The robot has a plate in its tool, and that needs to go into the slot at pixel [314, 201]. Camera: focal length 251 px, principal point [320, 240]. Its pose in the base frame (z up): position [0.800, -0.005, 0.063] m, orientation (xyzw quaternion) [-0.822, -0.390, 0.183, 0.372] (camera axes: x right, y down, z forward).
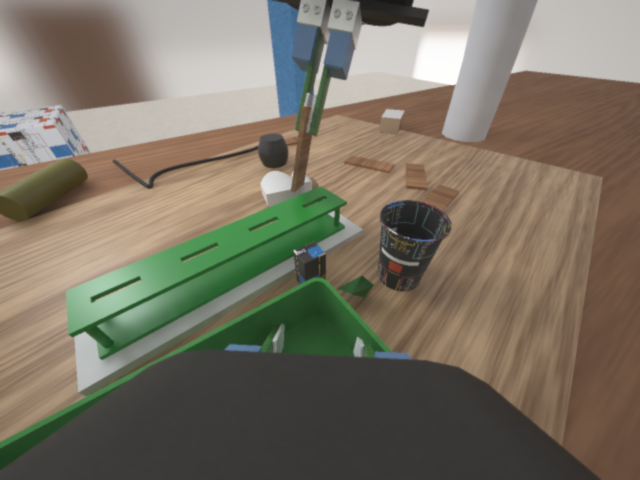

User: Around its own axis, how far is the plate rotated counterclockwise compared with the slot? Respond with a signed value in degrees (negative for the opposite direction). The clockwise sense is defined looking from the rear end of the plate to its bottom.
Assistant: +34
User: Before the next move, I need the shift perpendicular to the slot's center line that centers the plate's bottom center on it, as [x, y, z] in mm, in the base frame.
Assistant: [20.1, 2.9, 0.0]
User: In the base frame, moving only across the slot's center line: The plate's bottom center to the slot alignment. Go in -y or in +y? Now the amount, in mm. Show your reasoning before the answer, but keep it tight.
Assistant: Move right ≈ 13.9 mm, along [0.57, 0.82, 0.00]
Move away from the camera ≈ -14.8 mm, along [-0.82, 0.57, 0.00]
y: 13.9 × 0.82 + -14.8 × 0.57 = 3.0 mm
So: 3.0 mm +y
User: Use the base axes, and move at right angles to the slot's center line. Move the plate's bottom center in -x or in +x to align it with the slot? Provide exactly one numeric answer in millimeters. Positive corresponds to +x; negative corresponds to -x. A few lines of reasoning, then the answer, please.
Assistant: Move right ≈ 13.9 mm, along [0.57, 0.82, 0.00]
Move away from the camera ≈ -14.8 mm, along [-0.82, 0.57, 0.00]
x: 13.9 × 0.57 + -14.8 × -0.82 = 20.1 mm
So: +20.1
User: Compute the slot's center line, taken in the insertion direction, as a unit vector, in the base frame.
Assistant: [0.00, 0.00, -1.00]
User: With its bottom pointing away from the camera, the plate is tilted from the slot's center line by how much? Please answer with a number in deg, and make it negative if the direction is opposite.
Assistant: -8
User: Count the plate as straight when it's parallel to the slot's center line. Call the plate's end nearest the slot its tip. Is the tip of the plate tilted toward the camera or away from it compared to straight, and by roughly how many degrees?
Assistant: Toward the camera, 8°
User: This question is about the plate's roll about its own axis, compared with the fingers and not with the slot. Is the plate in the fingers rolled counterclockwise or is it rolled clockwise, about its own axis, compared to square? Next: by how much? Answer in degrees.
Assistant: 0°
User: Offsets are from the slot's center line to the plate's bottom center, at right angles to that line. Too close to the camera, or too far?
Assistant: Too far.
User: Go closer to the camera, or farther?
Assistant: Closer.
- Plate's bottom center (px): [297, 187]
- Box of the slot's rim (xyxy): [301, 195, 327, 207]
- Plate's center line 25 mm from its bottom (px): [301, 159]
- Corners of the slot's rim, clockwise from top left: [301, 205], [323, 195], [327, 197], [304, 207]
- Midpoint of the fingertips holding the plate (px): [305, 133]
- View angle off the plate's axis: 69°
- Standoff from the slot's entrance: 5.3 mm
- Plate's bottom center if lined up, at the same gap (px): [314, 196]
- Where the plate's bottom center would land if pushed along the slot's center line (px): [298, 193]
